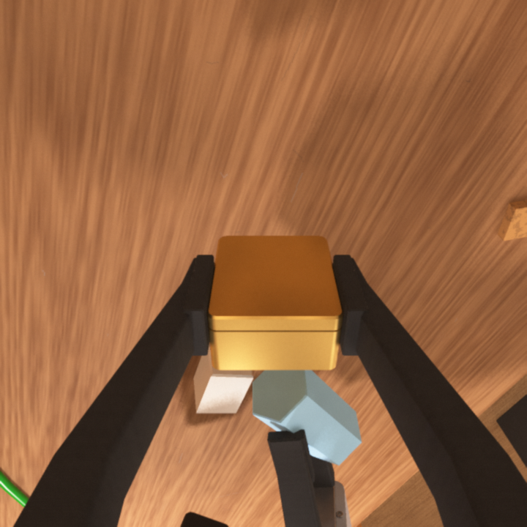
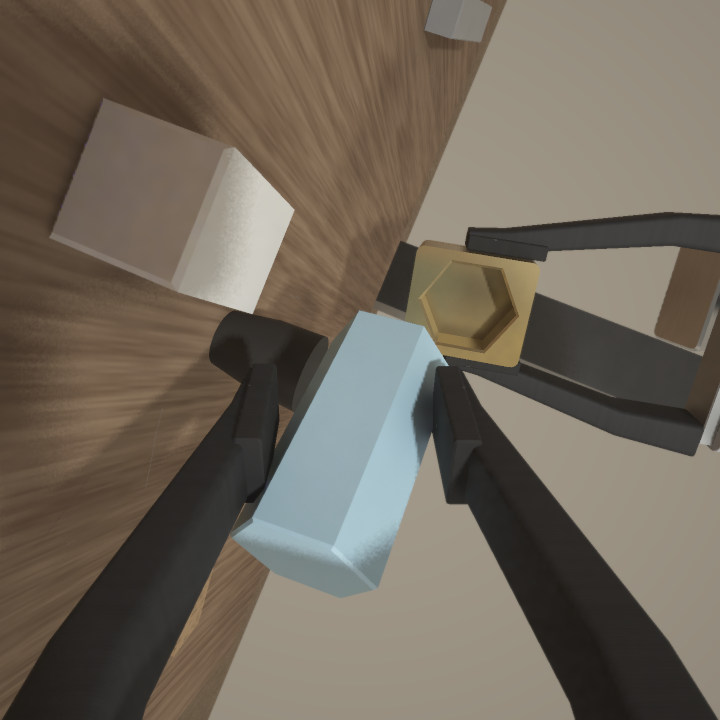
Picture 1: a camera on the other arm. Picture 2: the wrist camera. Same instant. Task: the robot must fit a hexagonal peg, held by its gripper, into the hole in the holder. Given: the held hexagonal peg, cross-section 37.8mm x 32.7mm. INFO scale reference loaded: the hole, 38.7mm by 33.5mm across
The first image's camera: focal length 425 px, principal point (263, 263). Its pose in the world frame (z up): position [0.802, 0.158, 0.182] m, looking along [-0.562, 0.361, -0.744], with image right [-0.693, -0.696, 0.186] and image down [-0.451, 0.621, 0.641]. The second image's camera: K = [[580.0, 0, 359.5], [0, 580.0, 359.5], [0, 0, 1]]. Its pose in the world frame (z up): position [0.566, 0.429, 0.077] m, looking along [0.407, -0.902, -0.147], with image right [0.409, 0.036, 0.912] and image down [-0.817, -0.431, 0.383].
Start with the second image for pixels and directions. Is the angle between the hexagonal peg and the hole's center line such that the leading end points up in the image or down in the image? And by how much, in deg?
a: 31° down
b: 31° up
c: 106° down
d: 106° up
b

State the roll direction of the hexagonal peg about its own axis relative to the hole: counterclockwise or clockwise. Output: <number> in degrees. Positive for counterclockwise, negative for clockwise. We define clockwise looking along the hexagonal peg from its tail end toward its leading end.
1

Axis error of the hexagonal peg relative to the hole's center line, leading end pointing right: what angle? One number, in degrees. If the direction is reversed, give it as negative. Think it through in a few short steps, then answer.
Leading end at (391, 354)
50 mm back along its center line: (327, 499)
If it were straight, that would be at (363, 419)
The difference has a component of 44.3 px left
At about 4.21 px/mm, that's 44.3 / 4.21 = 10.5 mm
Its tail end leans asin(10.5 / 50) = 12° that way, so its leading end points right
=> 12

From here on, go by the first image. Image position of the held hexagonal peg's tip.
(277, 388)

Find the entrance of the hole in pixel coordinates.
(273, 320)

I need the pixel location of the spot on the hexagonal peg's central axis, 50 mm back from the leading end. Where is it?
(322, 423)

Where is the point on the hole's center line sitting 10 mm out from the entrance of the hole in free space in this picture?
(272, 339)

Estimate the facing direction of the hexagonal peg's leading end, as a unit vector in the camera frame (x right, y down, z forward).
[-0.55, -0.60, -0.59]

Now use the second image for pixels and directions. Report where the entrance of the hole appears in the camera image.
(468, 307)

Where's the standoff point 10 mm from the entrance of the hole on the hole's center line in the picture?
(468, 312)

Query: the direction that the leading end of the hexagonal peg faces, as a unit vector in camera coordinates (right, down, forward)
[0.35, -0.73, 0.59]

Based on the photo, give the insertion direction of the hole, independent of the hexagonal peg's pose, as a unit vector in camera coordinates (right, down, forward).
[0.17, -0.29, 0.94]

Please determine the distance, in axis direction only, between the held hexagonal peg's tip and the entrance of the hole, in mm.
68.5 mm

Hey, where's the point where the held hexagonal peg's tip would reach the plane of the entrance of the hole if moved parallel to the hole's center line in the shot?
(411, 306)

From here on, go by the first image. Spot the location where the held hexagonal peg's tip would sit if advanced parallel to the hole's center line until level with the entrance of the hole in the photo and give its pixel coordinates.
(280, 284)

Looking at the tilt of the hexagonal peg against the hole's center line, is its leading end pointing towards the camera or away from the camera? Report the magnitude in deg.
towards, 11°

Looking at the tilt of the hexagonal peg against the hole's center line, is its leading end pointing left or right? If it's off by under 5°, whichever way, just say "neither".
left

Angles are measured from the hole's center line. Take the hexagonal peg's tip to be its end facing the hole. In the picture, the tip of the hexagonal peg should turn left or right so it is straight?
right
